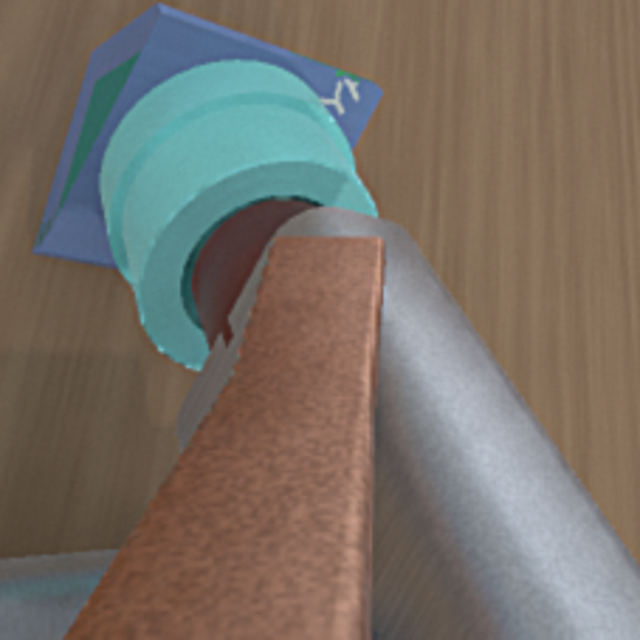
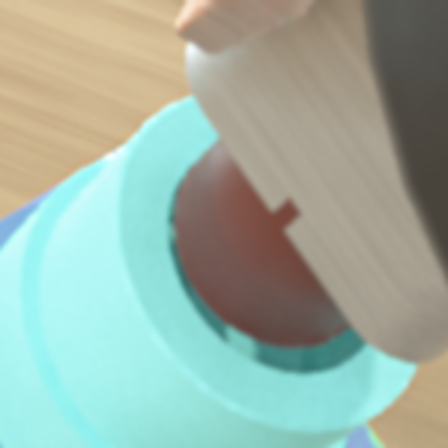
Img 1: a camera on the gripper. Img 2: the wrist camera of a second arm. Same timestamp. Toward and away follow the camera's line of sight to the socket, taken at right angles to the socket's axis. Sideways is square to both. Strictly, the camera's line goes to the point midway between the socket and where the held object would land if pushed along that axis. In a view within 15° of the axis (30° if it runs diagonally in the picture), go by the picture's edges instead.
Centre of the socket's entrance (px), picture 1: (266, 269)
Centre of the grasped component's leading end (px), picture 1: (266, 262)
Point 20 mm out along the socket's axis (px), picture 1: (310, 371)
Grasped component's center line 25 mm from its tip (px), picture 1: (323, 394)
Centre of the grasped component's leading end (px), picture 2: (266, 250)
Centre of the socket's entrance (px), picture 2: (277, 258)
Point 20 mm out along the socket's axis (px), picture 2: (391, 157)
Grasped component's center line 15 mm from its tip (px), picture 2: (350, 175)
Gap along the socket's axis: 0.1 mm
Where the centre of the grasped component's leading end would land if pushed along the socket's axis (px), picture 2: (266, 250)
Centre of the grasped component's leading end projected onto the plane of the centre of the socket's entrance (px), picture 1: (266, 261)

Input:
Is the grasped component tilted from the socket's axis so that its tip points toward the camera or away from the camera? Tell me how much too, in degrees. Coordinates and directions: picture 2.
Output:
0°

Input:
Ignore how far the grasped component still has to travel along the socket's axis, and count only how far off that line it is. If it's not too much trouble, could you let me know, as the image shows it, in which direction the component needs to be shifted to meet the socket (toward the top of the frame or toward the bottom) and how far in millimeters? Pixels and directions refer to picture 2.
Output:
Toward the bottom of the frame, 1.3 mm

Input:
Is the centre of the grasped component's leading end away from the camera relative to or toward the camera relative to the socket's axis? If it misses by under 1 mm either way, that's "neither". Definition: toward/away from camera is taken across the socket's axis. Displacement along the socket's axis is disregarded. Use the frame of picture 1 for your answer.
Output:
Toward

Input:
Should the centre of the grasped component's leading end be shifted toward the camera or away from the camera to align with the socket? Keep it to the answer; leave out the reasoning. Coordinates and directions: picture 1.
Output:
Away
